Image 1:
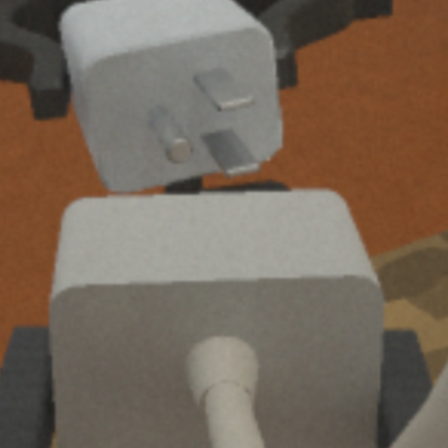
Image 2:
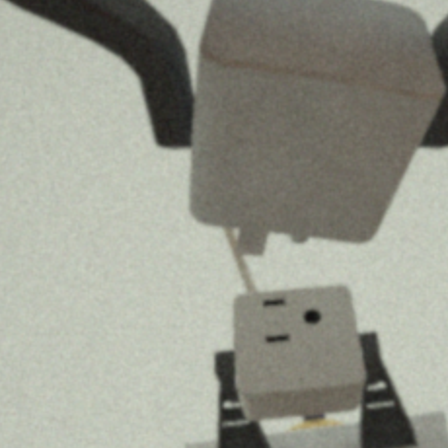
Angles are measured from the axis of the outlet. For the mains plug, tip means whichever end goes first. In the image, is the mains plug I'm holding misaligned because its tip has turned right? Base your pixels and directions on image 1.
Yes
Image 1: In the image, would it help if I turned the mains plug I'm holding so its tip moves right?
No
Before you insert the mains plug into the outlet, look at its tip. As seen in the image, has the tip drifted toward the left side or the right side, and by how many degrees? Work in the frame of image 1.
The right side, 12 degrees
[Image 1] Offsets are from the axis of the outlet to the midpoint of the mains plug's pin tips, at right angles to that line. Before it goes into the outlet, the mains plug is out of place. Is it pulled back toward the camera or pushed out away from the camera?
Pushed out
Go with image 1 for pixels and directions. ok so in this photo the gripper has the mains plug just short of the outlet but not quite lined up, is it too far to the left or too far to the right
too far to the right
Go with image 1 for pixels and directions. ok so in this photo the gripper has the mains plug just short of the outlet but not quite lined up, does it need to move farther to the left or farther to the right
farther to the left
